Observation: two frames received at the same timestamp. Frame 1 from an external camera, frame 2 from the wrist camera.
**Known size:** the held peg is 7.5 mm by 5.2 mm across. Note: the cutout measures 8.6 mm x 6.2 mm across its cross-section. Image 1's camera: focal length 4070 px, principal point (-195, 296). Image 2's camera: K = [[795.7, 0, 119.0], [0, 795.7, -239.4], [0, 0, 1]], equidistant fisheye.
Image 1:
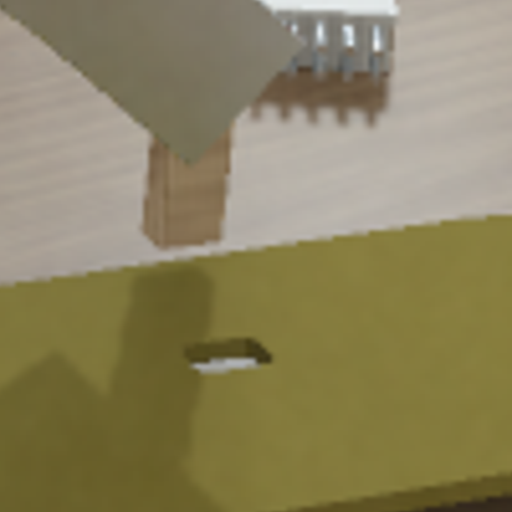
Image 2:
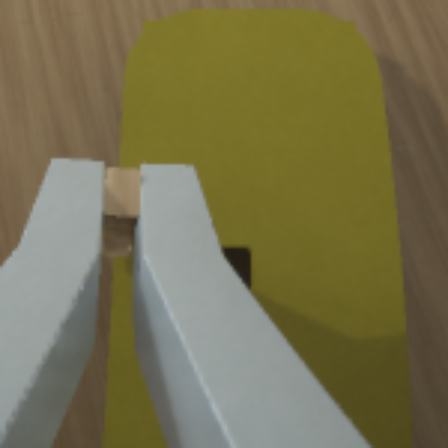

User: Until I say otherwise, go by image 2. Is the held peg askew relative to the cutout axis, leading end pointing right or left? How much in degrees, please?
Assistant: 2 degrees left
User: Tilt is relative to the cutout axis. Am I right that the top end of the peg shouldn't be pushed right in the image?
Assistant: Yes
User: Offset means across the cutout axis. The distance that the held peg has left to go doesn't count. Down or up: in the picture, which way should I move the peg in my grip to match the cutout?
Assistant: down
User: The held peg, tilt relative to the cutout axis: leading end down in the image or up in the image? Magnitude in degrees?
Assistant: 0 degrees
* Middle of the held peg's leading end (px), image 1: (181, 235)
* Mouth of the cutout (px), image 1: (227, 354)
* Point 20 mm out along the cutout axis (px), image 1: (241, 174)
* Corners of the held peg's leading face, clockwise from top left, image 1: (138, 228), (202, 220), (224, 241), (159, 250)
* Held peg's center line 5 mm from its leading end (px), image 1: (185, 193)
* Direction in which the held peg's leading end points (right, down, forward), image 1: [-0.05, 0.88, 0.47]
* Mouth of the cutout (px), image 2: (235, 268)
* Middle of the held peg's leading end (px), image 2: (116, 236)
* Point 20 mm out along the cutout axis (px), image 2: (250, 246)
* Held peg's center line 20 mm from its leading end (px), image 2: (120, 210)
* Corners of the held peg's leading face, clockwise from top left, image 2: (102, 216), (131, 218), (129, 257), (100, 255)
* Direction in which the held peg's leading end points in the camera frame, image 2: [-0.03, 0.73, 0.68]
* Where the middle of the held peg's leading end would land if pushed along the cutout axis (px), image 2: (116, 240)
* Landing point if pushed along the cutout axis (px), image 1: (179, 260)
